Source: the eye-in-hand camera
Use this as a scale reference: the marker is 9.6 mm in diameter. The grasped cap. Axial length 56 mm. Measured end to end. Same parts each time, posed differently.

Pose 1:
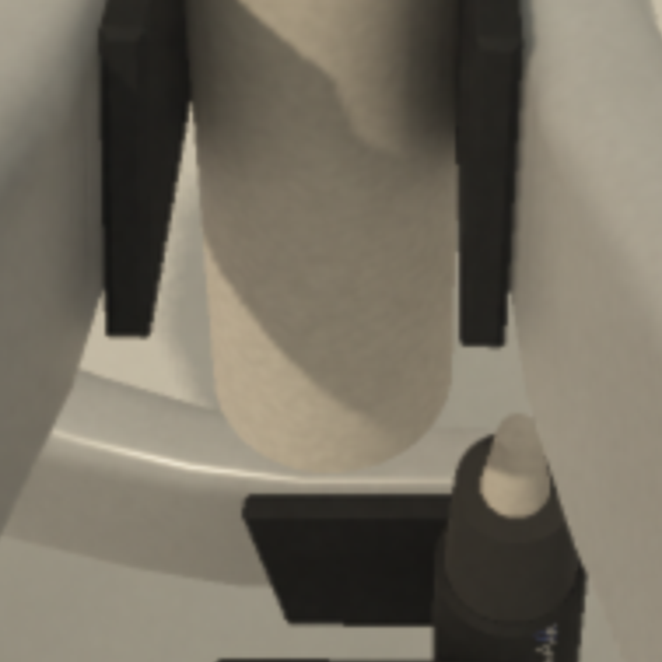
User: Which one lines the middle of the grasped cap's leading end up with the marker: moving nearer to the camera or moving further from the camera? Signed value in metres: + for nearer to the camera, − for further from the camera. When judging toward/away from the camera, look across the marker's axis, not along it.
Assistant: -0.0047
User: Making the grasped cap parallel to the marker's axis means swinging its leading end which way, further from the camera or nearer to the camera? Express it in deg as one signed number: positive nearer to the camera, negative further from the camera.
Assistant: -3
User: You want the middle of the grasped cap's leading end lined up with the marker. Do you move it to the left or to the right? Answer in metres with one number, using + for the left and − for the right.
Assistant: -0.0120
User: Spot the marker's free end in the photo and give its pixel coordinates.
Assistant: (519, 432)

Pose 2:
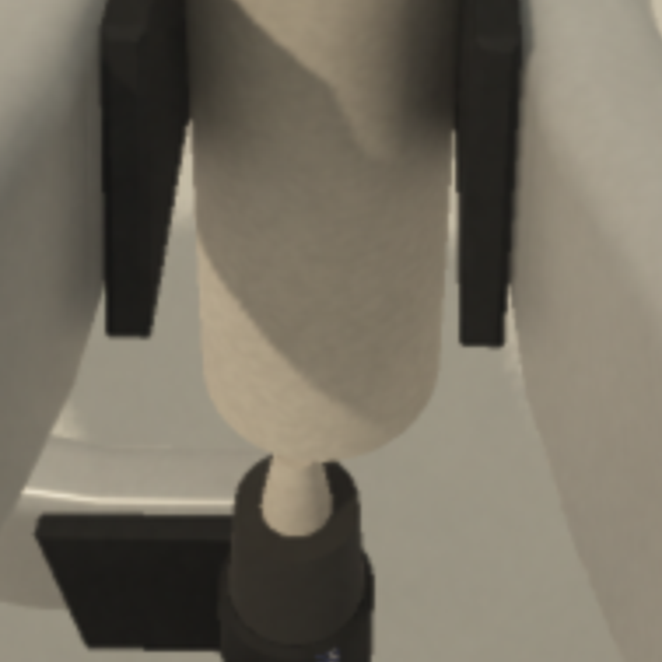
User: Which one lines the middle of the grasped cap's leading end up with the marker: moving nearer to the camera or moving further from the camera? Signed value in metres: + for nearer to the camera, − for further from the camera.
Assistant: -0.0025
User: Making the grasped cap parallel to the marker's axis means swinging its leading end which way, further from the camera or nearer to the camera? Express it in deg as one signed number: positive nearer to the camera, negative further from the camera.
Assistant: 0
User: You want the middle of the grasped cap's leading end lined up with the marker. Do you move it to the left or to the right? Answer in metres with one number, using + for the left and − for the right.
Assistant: 0.0016
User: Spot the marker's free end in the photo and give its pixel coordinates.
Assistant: (296, 449)

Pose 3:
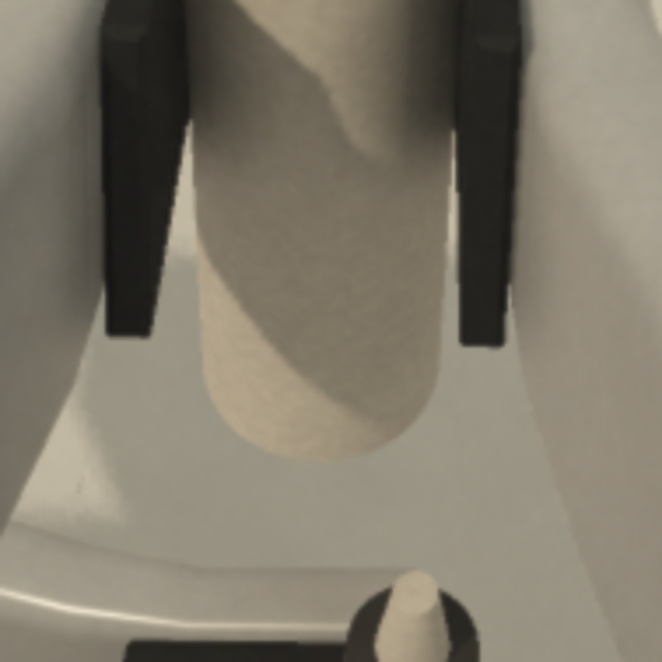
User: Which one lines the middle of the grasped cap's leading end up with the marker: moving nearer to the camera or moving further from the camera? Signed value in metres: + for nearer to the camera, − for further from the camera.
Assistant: 0.0088
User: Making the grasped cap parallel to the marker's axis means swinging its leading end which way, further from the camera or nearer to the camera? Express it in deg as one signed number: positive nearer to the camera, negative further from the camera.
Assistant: 0
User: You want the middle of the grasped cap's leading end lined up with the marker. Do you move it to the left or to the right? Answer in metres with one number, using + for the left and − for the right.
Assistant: -0.0063
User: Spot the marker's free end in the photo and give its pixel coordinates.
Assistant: (415, 592)

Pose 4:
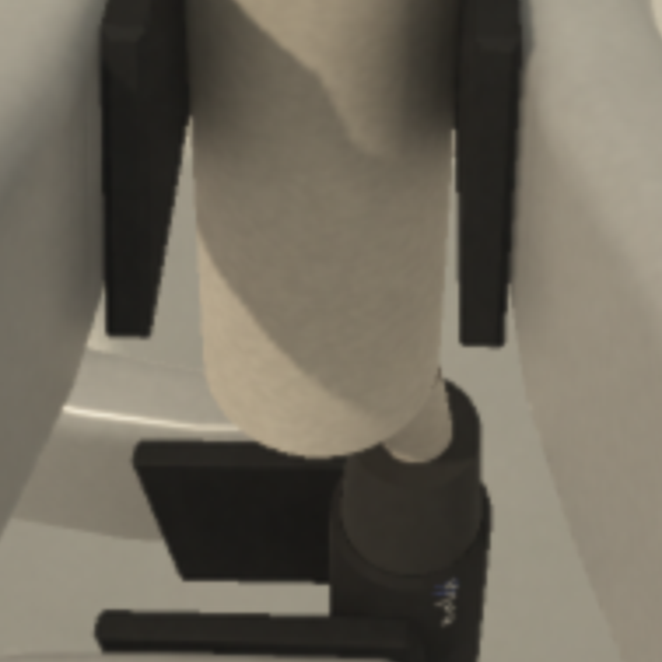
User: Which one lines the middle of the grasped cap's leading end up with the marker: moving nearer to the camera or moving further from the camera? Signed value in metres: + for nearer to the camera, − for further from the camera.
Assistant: -0.0013
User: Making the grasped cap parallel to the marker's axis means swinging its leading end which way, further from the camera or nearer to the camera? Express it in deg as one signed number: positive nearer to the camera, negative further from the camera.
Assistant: 0
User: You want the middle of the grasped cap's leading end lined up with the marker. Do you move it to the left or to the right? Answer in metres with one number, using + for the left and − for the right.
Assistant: -0.0061
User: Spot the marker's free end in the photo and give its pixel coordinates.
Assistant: (418, 372)

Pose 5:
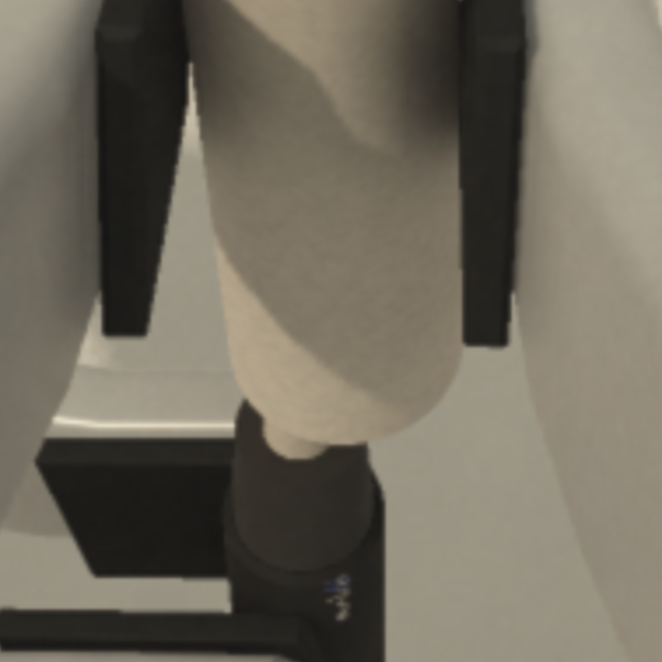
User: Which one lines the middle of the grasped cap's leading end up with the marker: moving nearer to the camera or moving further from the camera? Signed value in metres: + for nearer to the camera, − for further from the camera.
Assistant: -0.0005
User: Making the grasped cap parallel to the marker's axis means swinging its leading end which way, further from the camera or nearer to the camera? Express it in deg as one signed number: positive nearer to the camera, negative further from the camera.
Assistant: 1
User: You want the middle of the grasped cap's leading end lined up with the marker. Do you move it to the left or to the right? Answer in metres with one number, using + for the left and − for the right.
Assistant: 0.0032
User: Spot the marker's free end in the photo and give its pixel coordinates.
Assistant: (297, 369)

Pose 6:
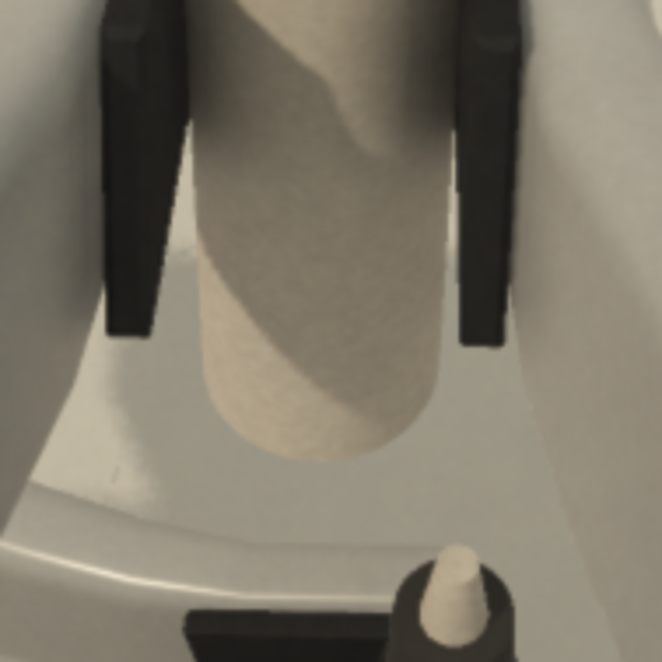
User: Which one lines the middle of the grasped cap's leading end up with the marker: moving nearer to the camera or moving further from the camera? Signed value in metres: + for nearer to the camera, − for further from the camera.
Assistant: 0.0006
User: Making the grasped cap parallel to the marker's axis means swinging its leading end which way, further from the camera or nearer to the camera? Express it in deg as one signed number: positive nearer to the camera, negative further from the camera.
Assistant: 0
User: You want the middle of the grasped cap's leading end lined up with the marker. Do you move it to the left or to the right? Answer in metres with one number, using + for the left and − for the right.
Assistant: -0.0094
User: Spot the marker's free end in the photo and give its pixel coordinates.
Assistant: (457, 564)

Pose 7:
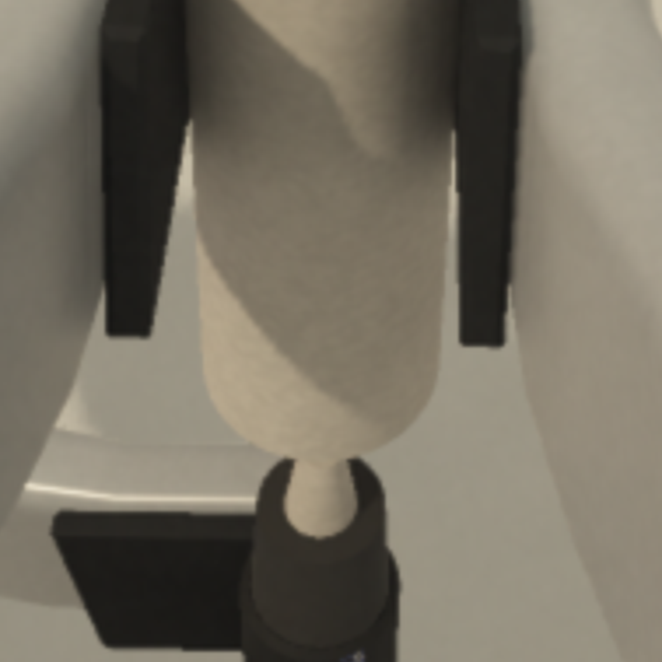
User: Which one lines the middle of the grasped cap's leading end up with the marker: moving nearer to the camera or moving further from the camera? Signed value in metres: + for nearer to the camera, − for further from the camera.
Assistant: 0.0000
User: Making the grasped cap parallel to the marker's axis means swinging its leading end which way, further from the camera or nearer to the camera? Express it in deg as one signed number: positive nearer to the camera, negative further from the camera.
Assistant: 0
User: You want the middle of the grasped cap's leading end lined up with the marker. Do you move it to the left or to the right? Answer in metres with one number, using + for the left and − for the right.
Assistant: 0.0000
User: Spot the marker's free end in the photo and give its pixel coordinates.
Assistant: (321, 448)

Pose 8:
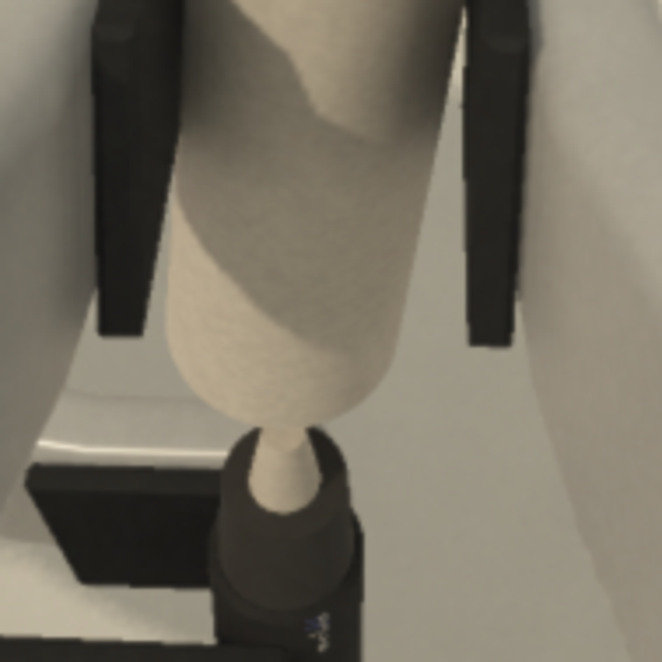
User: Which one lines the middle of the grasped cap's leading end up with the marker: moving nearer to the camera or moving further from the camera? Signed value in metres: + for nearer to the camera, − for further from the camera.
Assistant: 0.0016
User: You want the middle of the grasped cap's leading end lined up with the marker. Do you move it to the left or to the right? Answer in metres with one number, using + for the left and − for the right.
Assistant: 0.0002
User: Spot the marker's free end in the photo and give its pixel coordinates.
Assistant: (283, 431)
